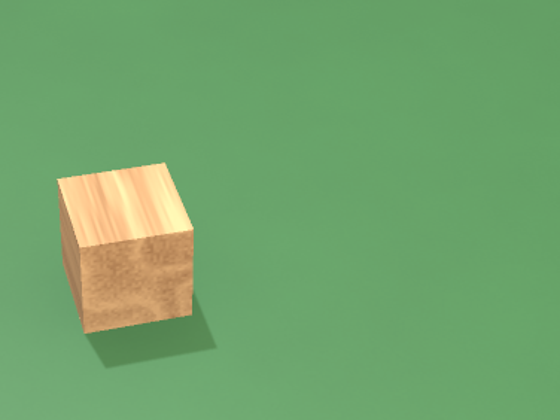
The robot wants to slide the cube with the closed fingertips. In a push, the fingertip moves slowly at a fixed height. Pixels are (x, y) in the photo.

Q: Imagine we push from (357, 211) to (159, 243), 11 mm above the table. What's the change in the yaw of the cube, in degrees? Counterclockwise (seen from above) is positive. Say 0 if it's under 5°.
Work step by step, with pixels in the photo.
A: In the photo, it goes mostly left.
The center of mass is at (125, 247).
The push's line passes through the center of mass.
Pushing left, through the center of mass, slides it with almost no turn.
Answer: 0
